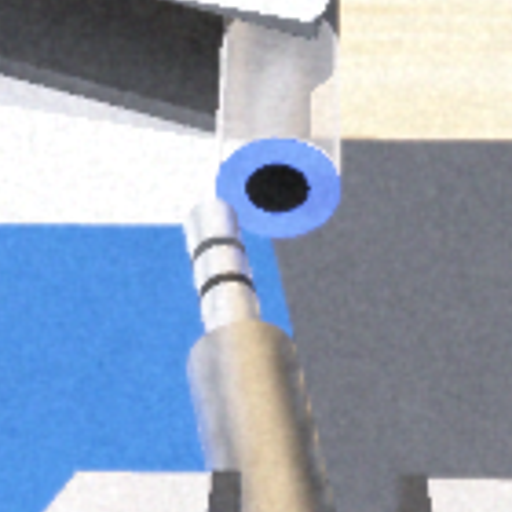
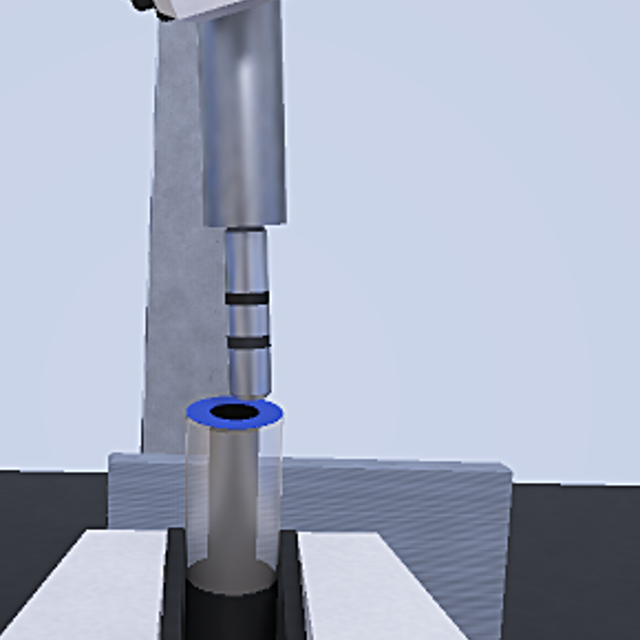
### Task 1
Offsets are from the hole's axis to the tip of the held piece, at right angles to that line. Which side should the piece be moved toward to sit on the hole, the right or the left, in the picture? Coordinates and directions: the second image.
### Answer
left
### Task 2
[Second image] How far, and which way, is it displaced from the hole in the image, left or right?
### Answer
1.3 mm right
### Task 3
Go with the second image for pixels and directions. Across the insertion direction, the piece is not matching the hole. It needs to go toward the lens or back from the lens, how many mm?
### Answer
Back from the lens, 4.1 mm.
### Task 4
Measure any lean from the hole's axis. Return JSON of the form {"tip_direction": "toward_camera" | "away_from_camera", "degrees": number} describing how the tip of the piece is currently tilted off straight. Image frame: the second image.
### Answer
{"tip_direction": "toward_camera", "degrees": 10}
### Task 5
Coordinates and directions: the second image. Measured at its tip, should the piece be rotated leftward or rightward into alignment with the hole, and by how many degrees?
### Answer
Leftward, 3°
